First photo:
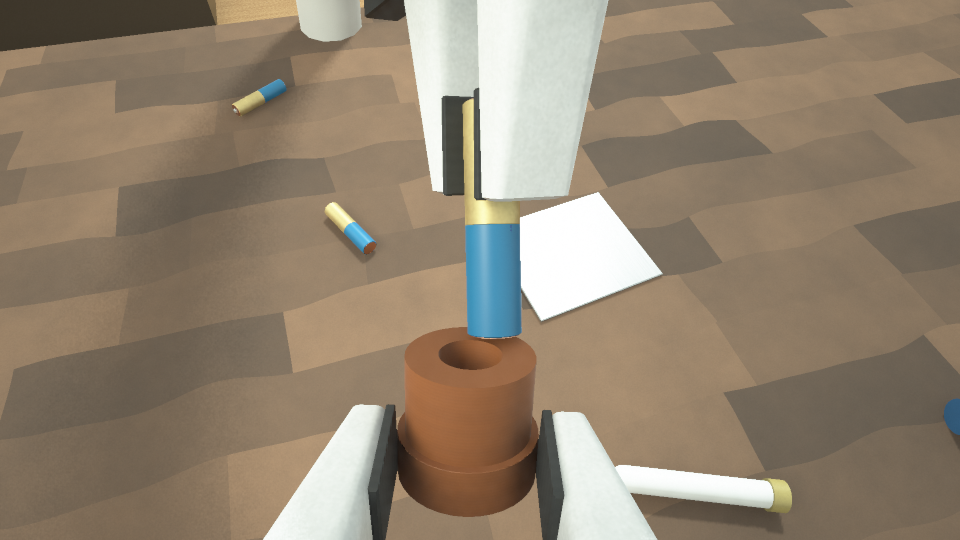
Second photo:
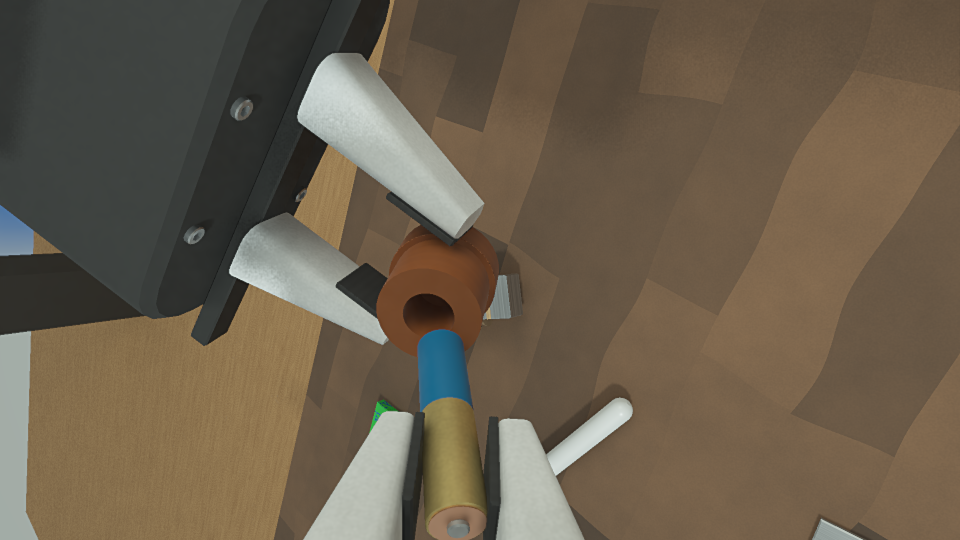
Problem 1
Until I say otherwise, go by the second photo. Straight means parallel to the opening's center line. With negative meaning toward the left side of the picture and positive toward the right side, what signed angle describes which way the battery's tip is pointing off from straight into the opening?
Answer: -15°
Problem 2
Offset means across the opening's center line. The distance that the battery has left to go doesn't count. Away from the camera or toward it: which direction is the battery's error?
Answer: Away from the camera.
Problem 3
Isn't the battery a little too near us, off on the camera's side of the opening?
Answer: No
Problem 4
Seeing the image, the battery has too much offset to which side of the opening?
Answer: The right
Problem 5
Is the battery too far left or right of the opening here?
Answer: right
